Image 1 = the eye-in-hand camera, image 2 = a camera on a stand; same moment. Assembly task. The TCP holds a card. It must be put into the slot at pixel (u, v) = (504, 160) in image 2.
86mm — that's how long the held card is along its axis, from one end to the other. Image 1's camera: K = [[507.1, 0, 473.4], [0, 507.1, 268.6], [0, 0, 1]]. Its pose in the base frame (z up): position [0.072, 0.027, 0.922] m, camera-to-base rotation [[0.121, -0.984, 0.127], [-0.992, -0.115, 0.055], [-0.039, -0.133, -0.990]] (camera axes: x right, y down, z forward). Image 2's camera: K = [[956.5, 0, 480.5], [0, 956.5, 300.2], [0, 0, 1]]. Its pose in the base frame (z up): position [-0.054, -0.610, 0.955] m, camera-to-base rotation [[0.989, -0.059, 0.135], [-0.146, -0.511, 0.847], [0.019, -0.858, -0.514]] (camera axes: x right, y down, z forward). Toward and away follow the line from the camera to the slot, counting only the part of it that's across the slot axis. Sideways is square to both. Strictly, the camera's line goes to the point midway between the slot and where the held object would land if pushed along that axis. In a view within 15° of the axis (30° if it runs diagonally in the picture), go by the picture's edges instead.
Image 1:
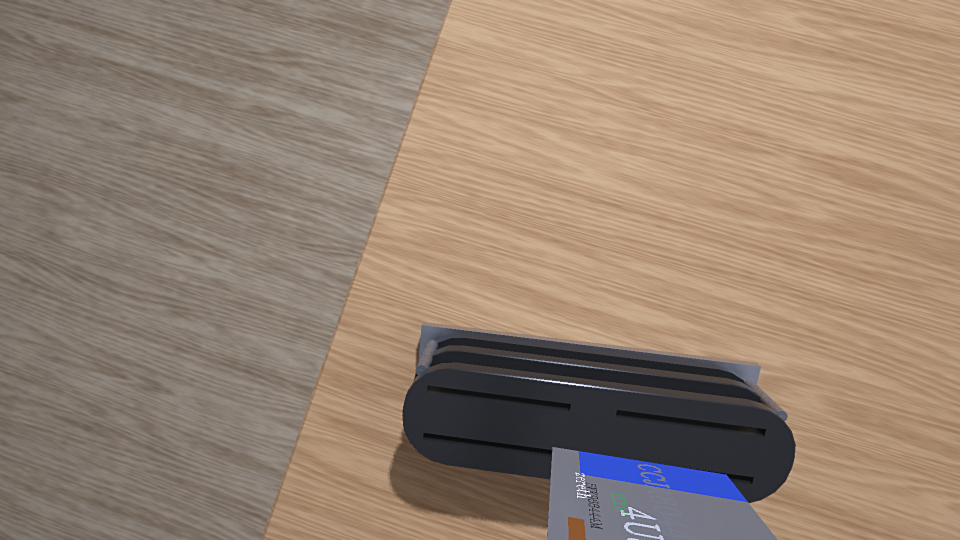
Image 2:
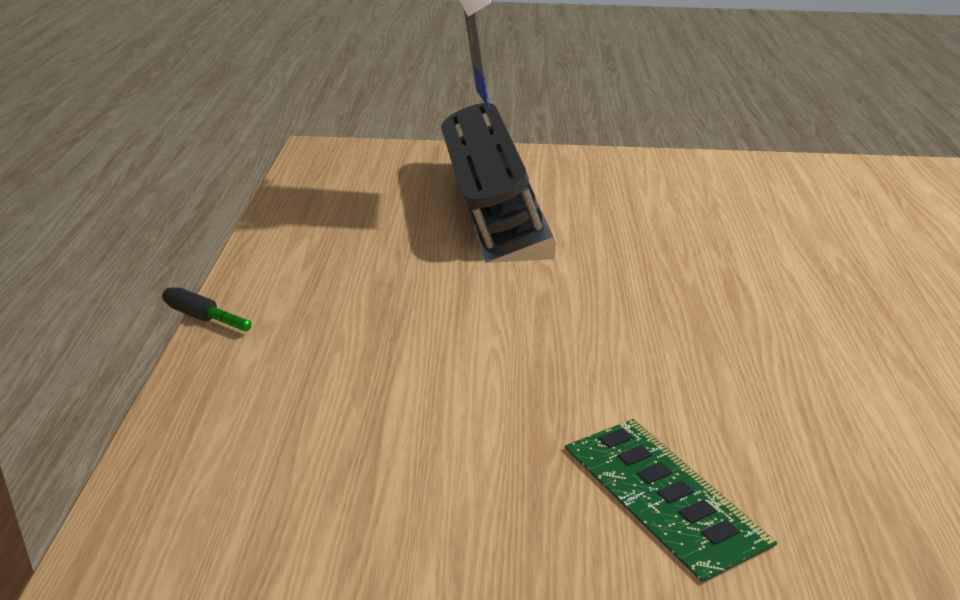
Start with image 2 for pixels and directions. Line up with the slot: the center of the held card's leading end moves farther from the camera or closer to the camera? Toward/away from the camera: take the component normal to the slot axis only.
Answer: Closer

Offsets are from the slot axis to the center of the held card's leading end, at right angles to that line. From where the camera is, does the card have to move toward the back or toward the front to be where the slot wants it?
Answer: front
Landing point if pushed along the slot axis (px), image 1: (616, 411)
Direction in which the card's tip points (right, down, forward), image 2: [0.15, 0.89, 0.42]
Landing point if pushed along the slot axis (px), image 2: (498, 143)
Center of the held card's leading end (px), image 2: (482, 99)

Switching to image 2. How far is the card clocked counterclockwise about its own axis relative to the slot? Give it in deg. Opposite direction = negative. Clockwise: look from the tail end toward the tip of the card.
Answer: 2

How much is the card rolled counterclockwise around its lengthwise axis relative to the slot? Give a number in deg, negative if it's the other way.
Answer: 2
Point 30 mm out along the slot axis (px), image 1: (721, 470)
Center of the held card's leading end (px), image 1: (636, 461)
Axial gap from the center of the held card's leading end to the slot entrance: 33 mm

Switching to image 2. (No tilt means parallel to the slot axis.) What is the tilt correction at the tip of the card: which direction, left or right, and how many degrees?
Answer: Right, 12°

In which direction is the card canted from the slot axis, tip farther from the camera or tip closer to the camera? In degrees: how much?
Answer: Closer, 7°

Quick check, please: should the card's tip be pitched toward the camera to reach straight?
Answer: No
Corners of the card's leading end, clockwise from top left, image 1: (556, 447), (721, 473), (721, 476), (556, 450)
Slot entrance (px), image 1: (690, 423)
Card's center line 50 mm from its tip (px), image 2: (470, 19)
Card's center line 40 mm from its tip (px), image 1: (659, 522)
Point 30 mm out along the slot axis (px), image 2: (489, 118)
